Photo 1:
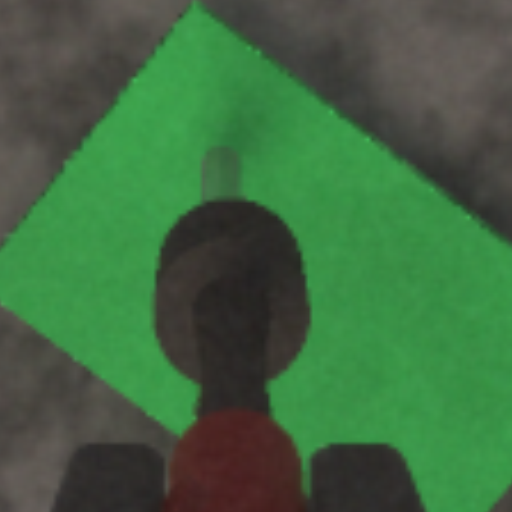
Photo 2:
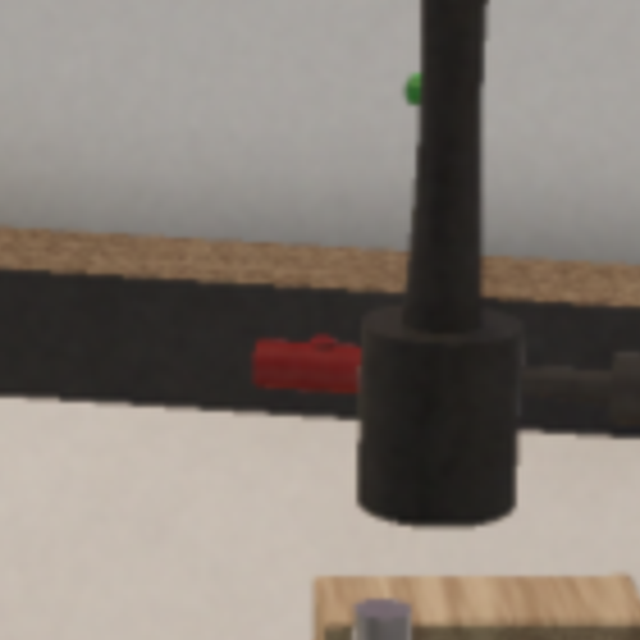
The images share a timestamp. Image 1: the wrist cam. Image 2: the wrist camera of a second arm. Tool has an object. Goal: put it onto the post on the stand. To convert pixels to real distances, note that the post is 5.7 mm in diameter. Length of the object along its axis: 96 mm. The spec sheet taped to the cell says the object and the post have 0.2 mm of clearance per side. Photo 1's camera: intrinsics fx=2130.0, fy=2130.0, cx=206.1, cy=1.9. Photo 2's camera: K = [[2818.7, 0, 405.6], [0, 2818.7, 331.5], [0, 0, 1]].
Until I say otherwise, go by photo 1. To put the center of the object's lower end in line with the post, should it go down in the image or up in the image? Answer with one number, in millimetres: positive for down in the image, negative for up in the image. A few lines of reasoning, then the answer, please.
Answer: Leading end at (230, 268), post at (224, 286)
Gap along the axis ≈ 10.9 mm
Pushed straight on, it lands at (229, 244)
Its miss has a component of 41.7 px up in the image
Scale that way ≈ 8.74 px/mm
Offset = 41.7 / 8.74 = 4.8 mm
Answer: 4.8

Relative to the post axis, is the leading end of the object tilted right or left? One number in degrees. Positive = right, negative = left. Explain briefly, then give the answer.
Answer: Leading end at (230, 268)
50 mm back along its center line: (234, 417)
If it were straight, that would be at (235, 418)
The difference has a component of 1.3 px left
At about 12.02 px/mm, that's 1.3 / 12.02 = 0.1 mm
Its tail end leans asin(0.1 / 50) = 0° that way
Answer: 0
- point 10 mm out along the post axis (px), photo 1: (224, 310)
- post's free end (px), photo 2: (382, 608)
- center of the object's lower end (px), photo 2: (435, 504)
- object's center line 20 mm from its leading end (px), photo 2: (443, 304)
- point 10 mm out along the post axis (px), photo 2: (386, 511)
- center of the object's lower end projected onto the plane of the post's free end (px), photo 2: (431, 610)
